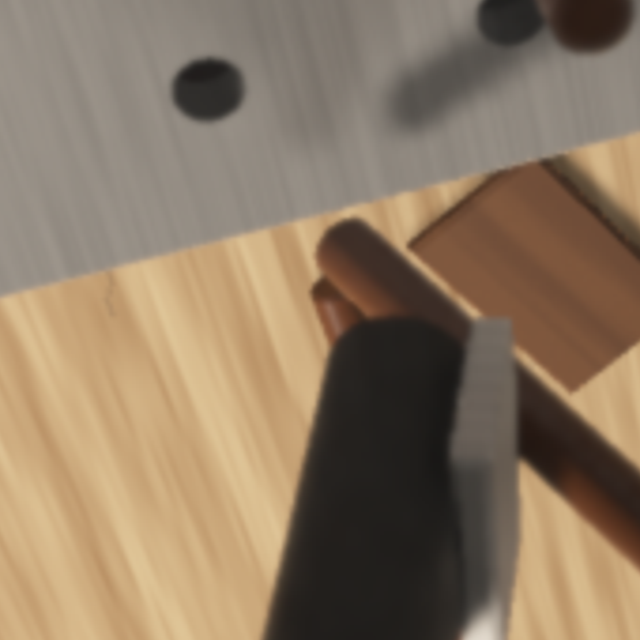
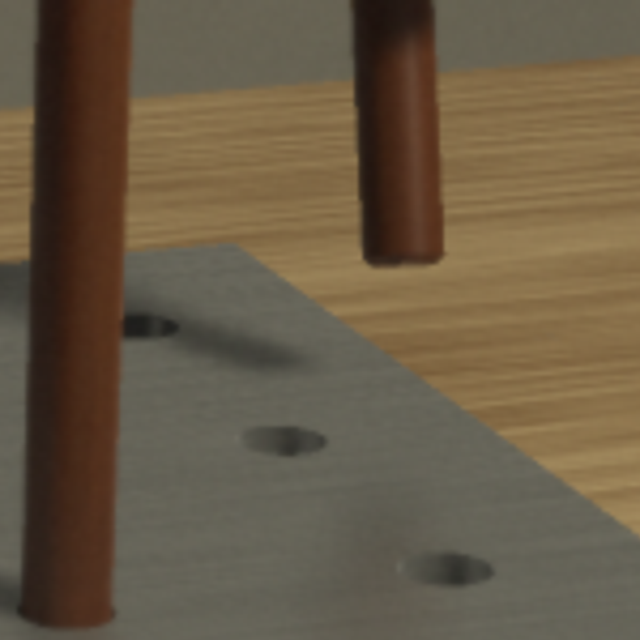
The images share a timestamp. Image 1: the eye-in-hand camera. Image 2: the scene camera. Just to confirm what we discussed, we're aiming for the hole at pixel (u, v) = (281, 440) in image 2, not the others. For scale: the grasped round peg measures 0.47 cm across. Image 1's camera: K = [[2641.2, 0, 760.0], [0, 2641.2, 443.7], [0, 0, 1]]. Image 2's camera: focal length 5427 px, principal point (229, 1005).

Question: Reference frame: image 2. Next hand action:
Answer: Tilt the grasped round peg's tail end 6° to the right and 21° toward the viewer, pivoting on its tip. Shift the grasped round peg 6.3 mm to the left and 9.4 mm toward the viewer. Then push it straight in.
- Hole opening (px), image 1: (208, 89)
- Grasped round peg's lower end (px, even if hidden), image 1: (341, 243)
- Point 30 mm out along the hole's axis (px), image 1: (275, 351)
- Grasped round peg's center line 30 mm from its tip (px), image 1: (593, 477)
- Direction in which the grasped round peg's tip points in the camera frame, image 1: [-0.61, -0.53, 0.59]
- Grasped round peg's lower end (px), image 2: (403, 265)
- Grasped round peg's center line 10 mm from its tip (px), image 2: (396, 87)
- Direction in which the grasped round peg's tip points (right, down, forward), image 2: [0.05, 1.00, 0.07]
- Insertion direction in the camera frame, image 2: [-0.04, 0.91, 0.42]
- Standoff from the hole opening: 7.5 mm
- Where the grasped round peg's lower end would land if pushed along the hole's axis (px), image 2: (396, 392)
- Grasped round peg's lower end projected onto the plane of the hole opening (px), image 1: (323, 184)
